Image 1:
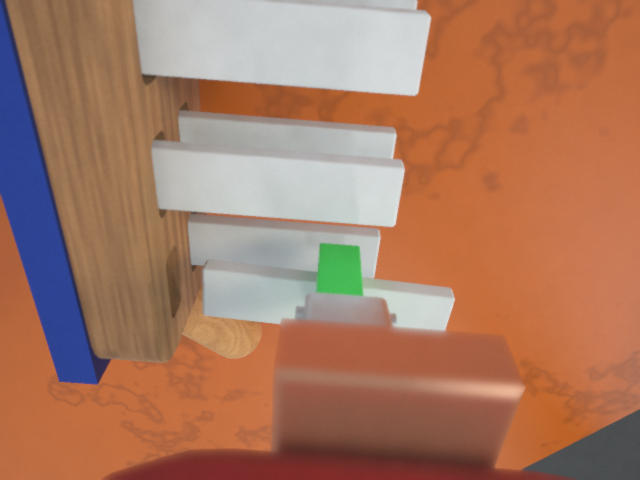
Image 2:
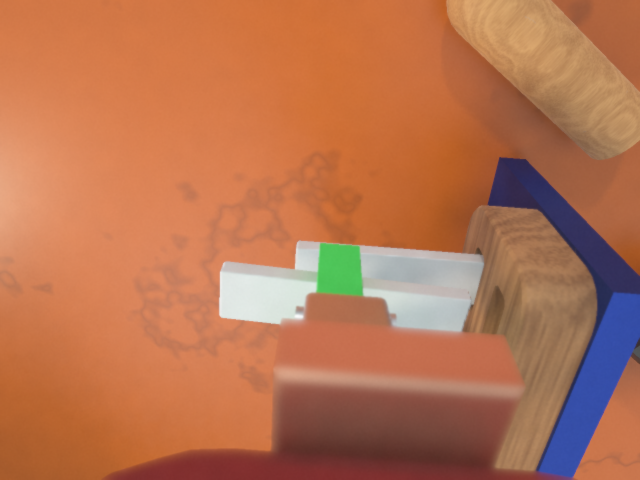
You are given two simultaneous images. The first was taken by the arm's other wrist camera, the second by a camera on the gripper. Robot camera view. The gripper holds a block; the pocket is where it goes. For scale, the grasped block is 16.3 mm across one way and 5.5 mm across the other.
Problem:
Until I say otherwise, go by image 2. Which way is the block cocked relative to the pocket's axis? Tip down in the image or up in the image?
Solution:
down
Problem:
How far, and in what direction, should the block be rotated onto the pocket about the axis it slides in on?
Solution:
2 degrees counterclockwise
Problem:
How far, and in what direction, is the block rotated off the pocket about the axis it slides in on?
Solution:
2 degrees clockwise
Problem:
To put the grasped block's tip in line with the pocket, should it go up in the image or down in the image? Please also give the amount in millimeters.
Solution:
down, 0.5 mm
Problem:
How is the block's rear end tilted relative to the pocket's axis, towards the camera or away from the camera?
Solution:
towards
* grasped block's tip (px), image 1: (204, 287)
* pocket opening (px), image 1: (174, 282)
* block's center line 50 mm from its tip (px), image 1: (379, 307)
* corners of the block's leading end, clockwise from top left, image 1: (206, 260), (206, 303), (202, 313), (202, 269)
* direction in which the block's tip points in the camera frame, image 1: [-0.99, -0.12, -0.03]
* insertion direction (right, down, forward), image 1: [-1.00, -0.08, -0.01]
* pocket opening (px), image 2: (492, 321)
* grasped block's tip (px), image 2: (463, 317)
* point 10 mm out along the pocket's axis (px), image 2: (457, 318)
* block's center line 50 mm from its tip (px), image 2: (290, 297)
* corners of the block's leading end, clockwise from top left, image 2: (468, 291), (472, 301), (458, 342), (455, 332)
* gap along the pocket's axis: 8.5 mm
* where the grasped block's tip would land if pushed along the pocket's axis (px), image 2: (493, 319)
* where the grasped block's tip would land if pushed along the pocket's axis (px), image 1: (174, 285)
